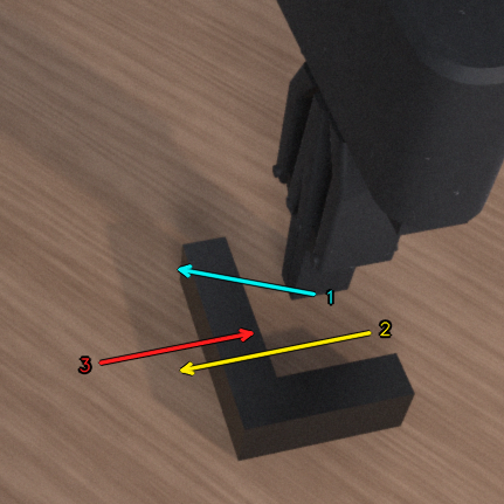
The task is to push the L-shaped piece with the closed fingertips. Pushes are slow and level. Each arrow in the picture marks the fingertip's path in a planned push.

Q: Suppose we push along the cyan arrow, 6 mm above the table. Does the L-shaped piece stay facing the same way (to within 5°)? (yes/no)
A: no
